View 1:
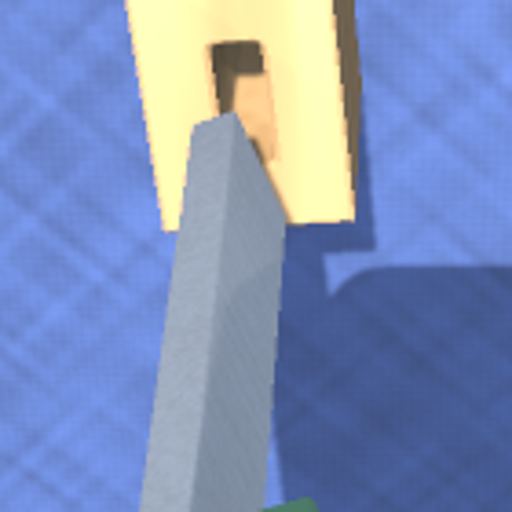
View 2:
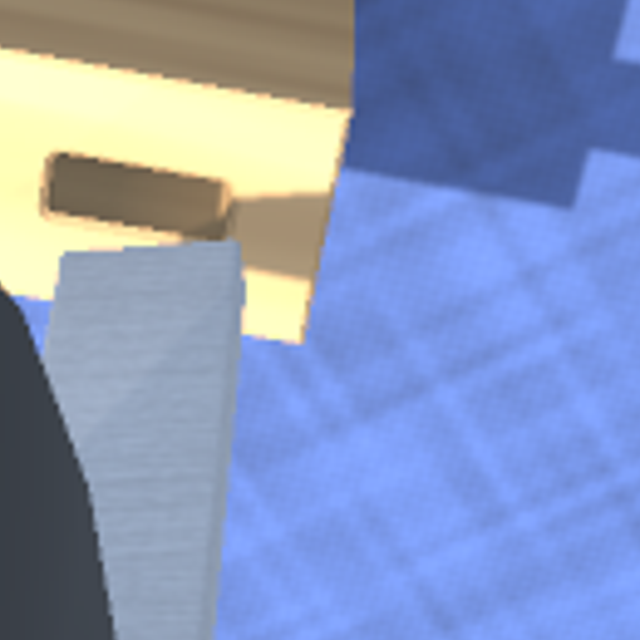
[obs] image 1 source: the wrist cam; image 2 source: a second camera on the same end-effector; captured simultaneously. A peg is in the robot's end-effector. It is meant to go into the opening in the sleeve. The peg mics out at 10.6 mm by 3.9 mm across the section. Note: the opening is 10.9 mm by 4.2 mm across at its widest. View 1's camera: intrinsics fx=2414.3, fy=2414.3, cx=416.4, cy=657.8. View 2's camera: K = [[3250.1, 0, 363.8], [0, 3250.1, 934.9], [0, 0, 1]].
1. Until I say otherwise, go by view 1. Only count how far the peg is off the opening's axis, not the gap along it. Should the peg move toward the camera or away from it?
toward
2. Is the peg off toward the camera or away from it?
away
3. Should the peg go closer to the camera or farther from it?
Closer
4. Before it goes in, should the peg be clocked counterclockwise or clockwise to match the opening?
clockwise
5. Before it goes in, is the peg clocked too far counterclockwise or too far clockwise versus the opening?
counterclockwise
